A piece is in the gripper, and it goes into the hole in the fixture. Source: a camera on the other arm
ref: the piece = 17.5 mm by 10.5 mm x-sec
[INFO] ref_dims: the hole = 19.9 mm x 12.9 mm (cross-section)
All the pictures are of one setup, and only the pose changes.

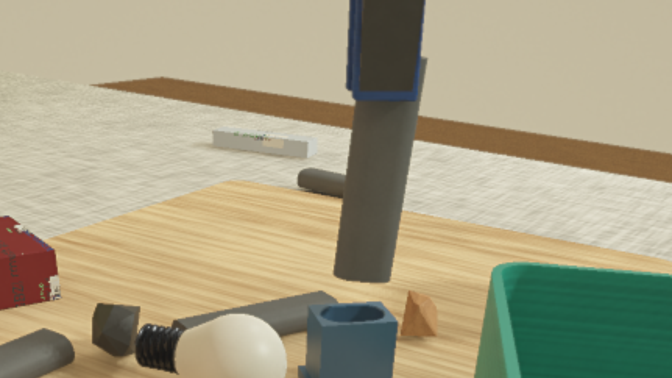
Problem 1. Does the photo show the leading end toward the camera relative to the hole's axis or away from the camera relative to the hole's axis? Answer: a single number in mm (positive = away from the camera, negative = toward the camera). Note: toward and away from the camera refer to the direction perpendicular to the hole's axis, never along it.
+1

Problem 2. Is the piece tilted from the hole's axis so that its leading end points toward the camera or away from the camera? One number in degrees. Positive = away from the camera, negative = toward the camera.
0

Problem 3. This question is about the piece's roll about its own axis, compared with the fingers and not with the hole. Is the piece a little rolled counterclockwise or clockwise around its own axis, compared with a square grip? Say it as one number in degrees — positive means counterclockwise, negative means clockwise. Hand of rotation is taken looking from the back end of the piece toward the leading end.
0

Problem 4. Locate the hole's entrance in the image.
(352, 313)

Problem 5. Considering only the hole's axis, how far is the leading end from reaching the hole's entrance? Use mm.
11 mm

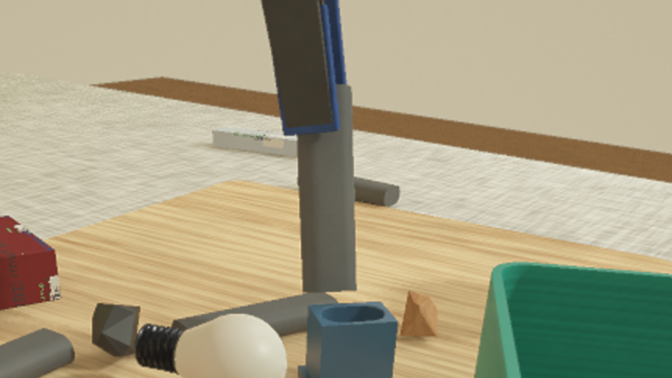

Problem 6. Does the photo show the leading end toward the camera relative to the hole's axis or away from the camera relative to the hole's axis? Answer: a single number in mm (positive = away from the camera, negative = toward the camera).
+12

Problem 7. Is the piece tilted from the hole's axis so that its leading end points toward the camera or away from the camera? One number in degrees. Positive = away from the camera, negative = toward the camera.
-19

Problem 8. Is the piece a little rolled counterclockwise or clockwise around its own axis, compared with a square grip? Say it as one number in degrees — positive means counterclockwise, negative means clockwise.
+26

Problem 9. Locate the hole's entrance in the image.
(352, 313)

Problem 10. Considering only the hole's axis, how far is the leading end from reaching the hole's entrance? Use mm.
2 mm

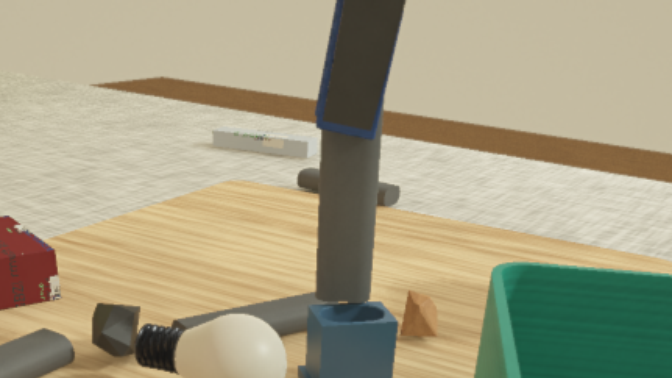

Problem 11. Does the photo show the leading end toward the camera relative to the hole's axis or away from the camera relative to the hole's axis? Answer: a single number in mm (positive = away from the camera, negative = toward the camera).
+10

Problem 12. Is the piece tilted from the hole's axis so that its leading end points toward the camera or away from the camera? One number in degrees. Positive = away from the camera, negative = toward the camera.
-3

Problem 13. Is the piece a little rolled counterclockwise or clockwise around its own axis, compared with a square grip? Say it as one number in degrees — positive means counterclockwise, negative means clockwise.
0

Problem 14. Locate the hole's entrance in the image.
(352, 313)

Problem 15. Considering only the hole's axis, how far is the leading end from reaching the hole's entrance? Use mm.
1 mm

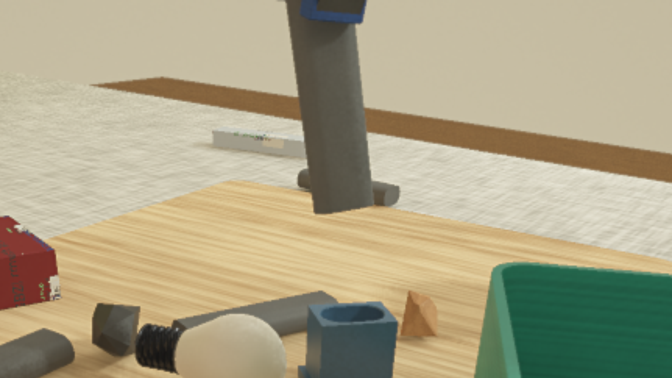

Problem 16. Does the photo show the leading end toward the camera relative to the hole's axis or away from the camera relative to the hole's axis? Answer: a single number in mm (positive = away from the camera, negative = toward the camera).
-1

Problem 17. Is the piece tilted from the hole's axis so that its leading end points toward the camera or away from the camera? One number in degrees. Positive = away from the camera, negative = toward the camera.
-7

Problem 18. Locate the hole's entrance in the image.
(352, 313)

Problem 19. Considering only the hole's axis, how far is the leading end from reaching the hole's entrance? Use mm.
32 mm

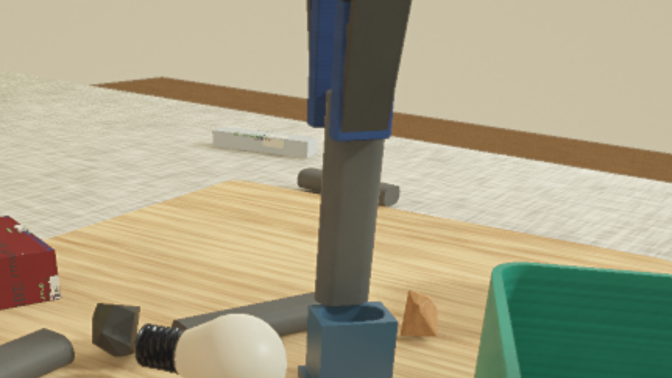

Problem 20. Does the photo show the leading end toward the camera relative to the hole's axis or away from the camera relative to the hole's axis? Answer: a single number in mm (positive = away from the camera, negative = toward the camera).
+9

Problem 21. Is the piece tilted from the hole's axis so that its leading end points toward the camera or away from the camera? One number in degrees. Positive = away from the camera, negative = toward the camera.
+3

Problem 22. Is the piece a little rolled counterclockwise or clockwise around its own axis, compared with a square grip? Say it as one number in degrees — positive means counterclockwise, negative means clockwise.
-6

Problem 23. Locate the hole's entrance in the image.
(352, 313)

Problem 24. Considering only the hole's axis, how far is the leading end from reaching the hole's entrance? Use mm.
1 mm

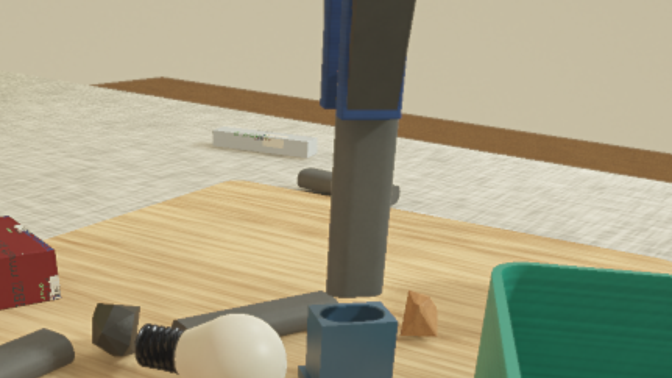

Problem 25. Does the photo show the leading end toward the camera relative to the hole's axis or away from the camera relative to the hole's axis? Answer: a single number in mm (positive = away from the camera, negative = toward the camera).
0

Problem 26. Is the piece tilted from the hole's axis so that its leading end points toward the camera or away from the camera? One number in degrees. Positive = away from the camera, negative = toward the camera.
0

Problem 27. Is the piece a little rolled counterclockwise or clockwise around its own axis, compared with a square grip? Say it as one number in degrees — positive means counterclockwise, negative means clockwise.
0

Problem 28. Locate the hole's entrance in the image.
(352, 313)

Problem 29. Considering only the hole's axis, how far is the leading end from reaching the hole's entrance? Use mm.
7 mm

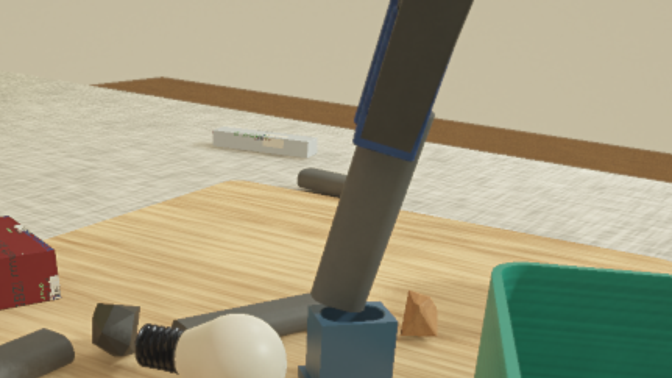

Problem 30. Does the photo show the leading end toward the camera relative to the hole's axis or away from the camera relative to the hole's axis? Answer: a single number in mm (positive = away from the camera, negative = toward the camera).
+4

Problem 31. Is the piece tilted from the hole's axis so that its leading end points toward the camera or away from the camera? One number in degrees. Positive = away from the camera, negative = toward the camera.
+9

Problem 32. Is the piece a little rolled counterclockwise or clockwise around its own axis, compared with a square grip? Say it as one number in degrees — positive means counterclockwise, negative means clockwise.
0

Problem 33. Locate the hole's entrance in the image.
(352, 313)

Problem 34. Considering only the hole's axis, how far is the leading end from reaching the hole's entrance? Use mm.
2 mm

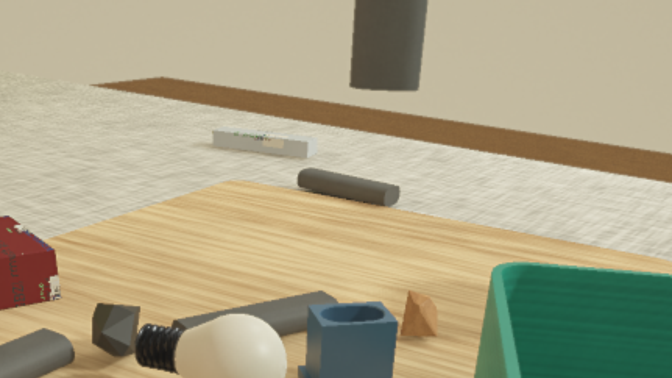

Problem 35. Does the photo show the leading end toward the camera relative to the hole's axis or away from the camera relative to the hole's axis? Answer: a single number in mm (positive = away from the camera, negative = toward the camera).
-12

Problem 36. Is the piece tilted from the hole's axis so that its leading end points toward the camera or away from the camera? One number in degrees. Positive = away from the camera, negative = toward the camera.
0

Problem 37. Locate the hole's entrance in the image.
(352, 313)

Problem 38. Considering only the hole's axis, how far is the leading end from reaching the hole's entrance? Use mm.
65 mm
